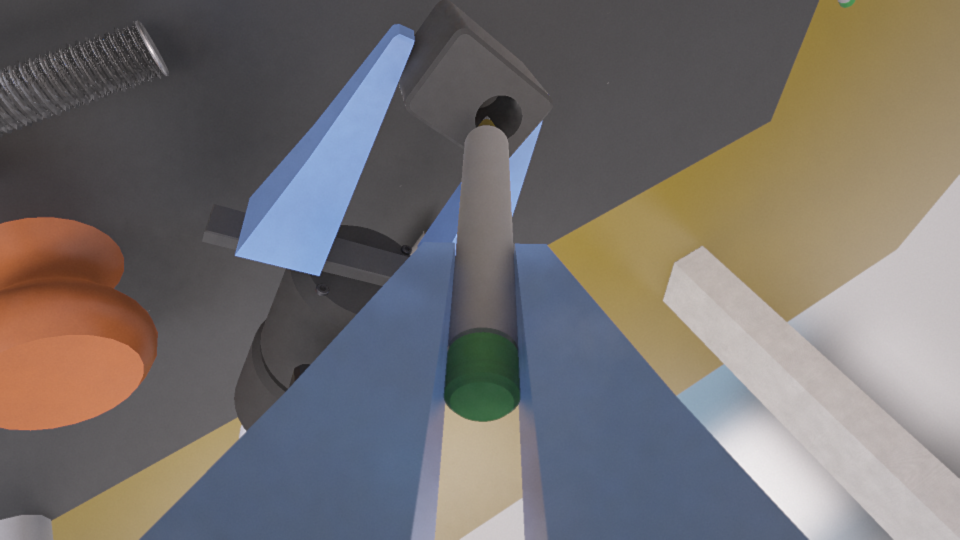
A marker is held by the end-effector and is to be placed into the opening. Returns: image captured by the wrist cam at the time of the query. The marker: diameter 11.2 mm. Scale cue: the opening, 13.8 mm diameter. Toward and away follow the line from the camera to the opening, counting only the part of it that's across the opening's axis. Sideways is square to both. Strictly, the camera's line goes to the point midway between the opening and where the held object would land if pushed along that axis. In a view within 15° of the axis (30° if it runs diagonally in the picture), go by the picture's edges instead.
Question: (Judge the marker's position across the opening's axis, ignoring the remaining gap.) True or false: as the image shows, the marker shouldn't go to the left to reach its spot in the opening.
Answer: True
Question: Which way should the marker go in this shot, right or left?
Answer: It should go right.
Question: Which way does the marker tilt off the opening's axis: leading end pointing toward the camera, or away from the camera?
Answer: Away
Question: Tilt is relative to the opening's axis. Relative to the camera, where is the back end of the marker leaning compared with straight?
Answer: Toward the camera
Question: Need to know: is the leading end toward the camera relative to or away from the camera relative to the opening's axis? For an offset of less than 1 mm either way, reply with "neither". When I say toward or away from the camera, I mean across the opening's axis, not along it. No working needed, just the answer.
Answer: Toward
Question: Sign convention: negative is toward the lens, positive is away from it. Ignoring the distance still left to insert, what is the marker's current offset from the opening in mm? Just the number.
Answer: -3.4
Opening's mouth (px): [498, 119]
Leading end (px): [487, 118]
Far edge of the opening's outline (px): [509, 137]
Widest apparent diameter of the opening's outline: 50 px
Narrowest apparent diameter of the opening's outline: 44 px
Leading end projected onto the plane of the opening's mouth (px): [484, 114]
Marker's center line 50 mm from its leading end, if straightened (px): [542, 218]
